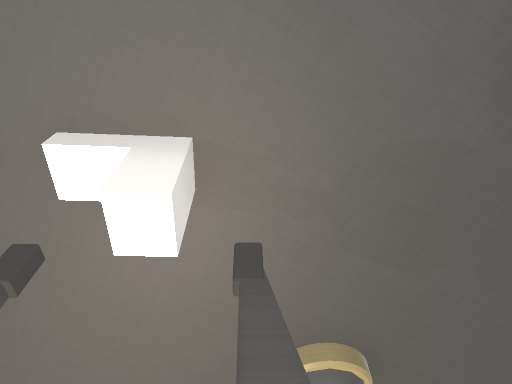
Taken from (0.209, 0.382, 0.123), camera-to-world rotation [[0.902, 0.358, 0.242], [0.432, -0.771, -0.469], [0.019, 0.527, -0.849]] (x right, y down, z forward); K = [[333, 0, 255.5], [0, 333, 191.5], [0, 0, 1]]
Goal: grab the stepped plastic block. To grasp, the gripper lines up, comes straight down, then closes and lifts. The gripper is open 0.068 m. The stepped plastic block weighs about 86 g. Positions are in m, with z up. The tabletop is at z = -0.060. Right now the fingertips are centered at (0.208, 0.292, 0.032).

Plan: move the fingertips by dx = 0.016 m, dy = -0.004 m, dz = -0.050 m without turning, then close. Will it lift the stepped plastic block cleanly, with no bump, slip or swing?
No.
